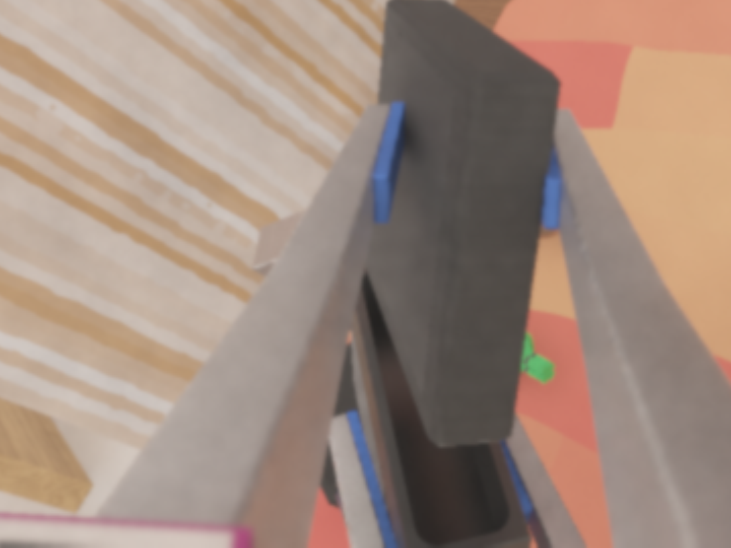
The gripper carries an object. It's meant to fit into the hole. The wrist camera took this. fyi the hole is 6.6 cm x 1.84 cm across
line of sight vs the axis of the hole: 33 degrees
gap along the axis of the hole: 21 mm
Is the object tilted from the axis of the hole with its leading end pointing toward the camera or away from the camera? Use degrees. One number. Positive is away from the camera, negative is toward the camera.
-21
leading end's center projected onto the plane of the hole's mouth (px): (424, 401)
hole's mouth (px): (425, 382)
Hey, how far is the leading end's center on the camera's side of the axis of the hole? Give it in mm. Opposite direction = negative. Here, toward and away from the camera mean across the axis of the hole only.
4
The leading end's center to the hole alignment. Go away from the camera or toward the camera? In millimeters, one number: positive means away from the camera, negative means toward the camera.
4
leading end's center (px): (425, 339)
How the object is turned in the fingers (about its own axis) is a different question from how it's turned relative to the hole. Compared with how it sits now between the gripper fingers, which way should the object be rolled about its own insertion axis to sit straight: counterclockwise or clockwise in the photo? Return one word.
clockwise
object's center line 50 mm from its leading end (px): (451, 96)
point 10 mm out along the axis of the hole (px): (426, 353)
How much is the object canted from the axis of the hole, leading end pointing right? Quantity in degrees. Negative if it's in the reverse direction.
-4
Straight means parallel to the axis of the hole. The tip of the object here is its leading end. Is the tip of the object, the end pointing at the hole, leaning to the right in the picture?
No
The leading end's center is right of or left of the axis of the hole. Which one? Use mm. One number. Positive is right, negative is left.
0
